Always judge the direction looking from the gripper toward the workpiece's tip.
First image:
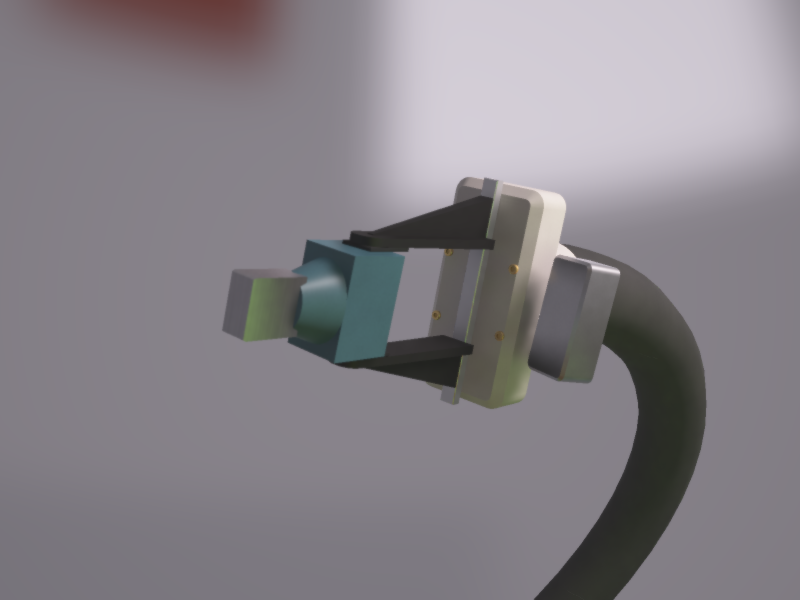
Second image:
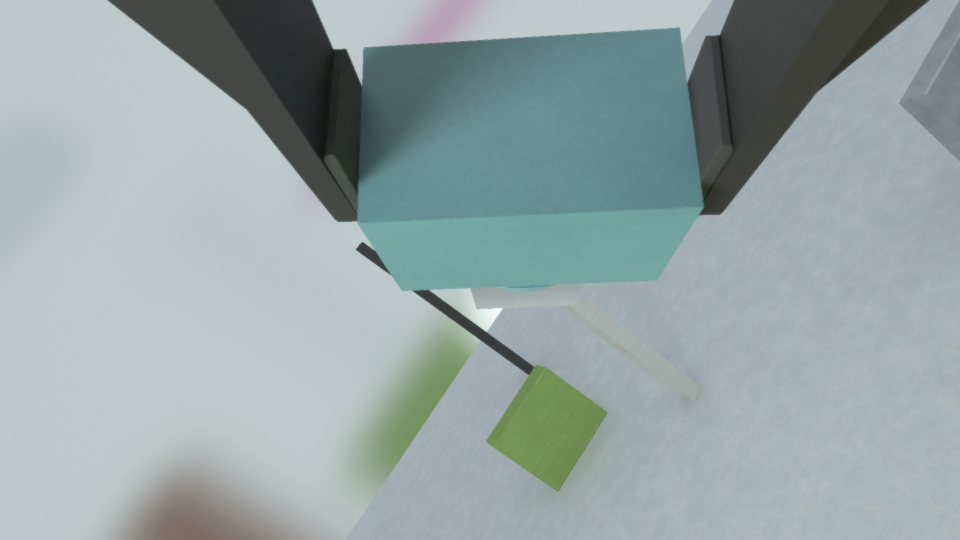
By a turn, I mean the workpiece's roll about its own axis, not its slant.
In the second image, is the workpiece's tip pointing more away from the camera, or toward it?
away

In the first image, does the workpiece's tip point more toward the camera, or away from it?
toward

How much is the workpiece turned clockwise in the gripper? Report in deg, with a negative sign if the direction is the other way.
-2
